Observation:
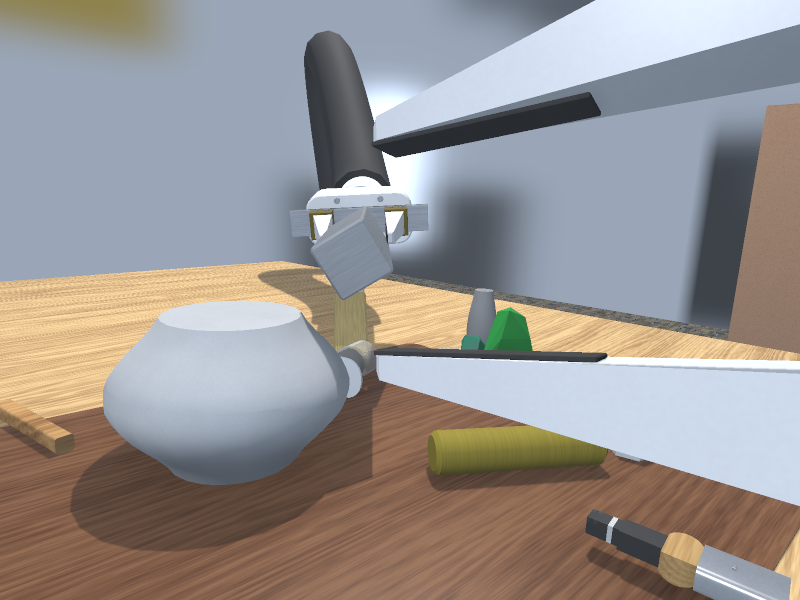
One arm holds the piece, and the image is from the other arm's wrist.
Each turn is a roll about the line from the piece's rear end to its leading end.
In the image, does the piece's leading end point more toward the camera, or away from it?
toward
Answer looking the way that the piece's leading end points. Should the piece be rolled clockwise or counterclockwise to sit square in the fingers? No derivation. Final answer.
counterclockwise
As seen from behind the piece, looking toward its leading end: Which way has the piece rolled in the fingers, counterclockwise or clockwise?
clockwise
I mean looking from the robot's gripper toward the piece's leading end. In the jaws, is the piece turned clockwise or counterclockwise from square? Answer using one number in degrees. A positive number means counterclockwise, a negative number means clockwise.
-28
